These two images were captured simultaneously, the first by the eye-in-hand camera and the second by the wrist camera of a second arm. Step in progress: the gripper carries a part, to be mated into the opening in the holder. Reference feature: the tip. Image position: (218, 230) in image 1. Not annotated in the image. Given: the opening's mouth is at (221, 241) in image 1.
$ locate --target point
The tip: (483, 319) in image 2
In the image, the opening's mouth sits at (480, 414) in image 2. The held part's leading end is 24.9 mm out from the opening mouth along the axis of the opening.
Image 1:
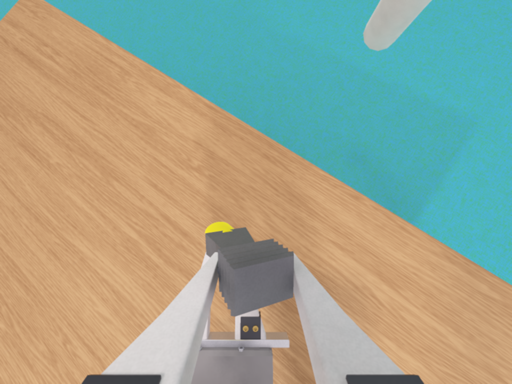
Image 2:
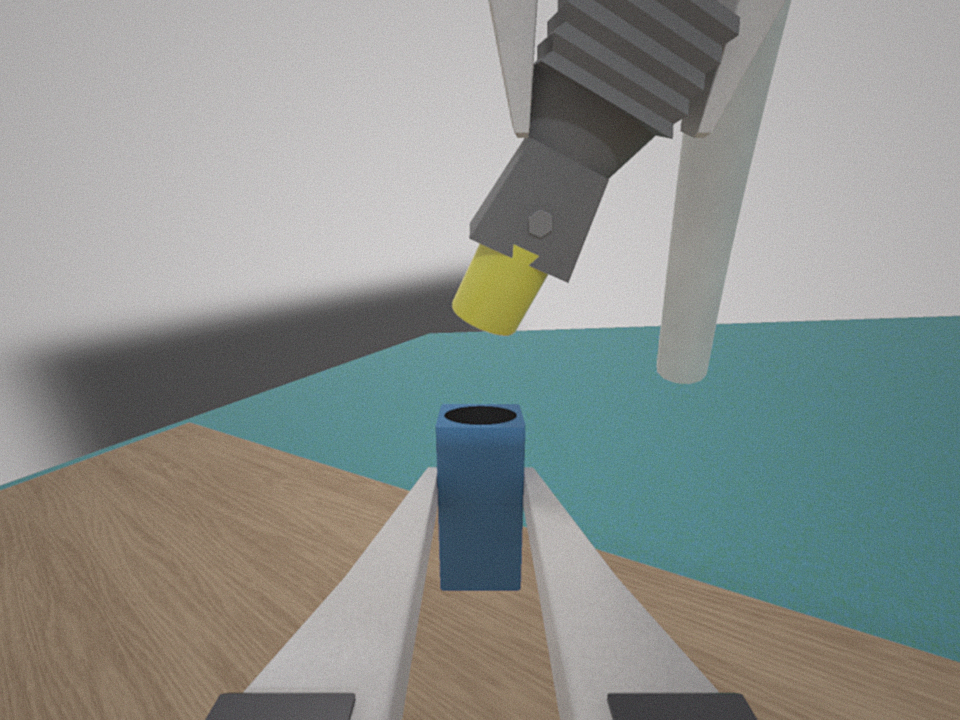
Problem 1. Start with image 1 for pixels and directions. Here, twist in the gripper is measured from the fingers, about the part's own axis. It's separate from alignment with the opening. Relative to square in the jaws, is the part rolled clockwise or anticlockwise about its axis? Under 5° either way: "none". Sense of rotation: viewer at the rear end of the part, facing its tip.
none
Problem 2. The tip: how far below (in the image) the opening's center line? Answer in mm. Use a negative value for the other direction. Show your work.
Tip at (218, 230), opening at (221, 241)
Gap along the axis ≈ 24.9 mm
Pushed straight in, it lands at (223, 231)
Its miss has a component of 10.0 px toward the top of the picture
Scale that way ≈ 1.23 px/mm
Offset = 10.0 / 1.23 = 8.1 mm
So: -8.1
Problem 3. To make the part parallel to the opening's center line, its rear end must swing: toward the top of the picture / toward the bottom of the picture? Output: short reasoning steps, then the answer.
Tip at (218, 230)
50 mm back along its center line: (243, 259)
If it were straight, that would be at (201, 228)
The difference has a component of 31.9 px toward the bottom of the picture
At about 2.06 px/mm, that's 31.9 / 2.06 = 15.5 mm
Its rear end leans asin(15.5 / 50) = 18° that way, so its tip points toward the top of the picture
So: up
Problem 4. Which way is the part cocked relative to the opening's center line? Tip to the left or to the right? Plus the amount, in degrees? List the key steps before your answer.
Tip at (218, 230)
50 mm back along its center line: (243, 259)
If it were straight, that would be at (201, 228)
The difference has a component of 41.3 px to the right
At about 2.0 px/mm, that's 41.3 / 2.0 = 20.6 mm
Its rear end leans asin(20.6 / 50) = 24° that way, so its tip points to the left
So: left, 24°
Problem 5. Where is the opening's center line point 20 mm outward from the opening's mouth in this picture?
(217, 242)
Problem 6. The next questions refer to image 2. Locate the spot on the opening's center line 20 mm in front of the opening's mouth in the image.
(480, 342)
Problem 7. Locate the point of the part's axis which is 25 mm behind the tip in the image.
(526, 235)
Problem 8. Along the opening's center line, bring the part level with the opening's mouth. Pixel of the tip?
(483, 404)
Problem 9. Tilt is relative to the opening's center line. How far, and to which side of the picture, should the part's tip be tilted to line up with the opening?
25° to the right
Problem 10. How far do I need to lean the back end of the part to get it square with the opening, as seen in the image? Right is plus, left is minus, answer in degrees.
-25°
